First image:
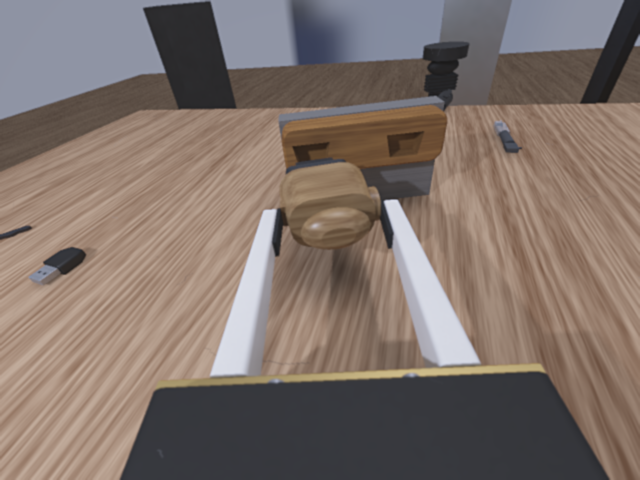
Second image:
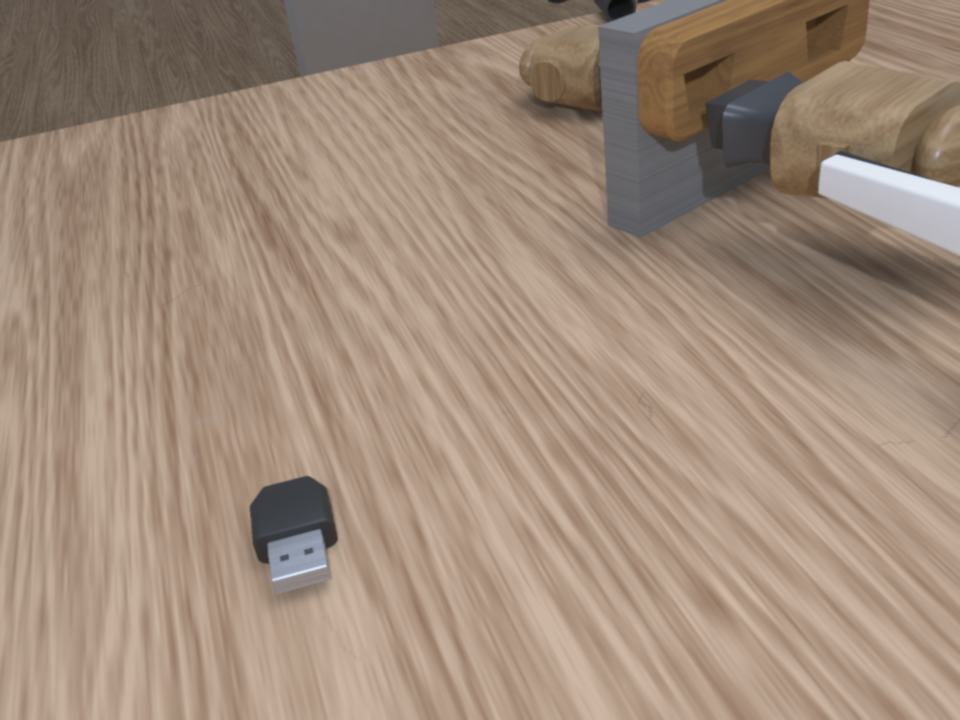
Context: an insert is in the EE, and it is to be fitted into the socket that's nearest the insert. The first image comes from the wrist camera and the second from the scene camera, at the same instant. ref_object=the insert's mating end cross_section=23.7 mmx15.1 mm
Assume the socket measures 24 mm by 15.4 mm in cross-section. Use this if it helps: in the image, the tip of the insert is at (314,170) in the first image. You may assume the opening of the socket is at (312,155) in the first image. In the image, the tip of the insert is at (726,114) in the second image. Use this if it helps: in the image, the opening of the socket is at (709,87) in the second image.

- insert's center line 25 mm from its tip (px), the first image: (320,187)
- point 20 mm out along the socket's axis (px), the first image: (313,169)
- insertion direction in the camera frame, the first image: [-0.05, -0.62, 0.78]
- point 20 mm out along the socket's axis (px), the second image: (762,99)
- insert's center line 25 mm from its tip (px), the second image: (799,125)
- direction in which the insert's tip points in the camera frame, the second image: [-0.69, -0.28, 0.67]
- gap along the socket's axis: 6.3 mm
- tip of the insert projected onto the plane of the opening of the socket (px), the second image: (710,110)
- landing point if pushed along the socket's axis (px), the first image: (314,166)
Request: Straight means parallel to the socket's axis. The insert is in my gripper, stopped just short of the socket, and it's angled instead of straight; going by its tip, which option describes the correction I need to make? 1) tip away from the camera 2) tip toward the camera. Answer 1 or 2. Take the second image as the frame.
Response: 1
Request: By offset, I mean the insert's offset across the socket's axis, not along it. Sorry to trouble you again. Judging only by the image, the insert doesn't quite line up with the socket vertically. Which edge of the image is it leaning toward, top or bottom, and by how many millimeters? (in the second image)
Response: Bottom, 6.6 mm
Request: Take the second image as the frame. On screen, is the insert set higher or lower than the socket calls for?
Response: lower
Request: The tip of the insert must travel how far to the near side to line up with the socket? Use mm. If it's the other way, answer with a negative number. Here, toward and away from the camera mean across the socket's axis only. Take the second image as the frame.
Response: 3.8
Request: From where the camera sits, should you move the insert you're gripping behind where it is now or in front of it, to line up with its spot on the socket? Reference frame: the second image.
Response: In front
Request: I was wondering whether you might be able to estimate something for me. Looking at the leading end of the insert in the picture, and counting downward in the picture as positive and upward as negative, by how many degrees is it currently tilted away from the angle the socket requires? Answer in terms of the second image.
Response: +4.5°
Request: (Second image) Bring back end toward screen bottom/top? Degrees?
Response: Toward screen bottom, 4.5°
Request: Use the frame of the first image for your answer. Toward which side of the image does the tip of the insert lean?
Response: Left
